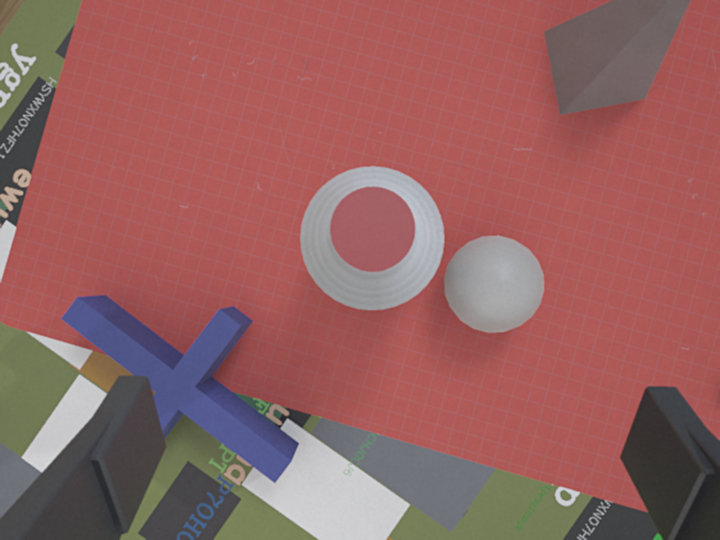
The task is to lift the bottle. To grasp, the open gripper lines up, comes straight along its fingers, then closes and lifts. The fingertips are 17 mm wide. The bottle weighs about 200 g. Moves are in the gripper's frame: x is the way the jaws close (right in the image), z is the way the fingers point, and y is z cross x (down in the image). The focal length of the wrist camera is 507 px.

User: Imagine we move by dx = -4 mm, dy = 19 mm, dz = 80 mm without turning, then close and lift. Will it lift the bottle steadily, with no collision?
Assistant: No

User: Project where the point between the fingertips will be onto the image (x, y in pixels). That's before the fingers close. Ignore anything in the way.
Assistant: [370, 288]

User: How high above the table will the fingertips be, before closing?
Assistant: 119 mm
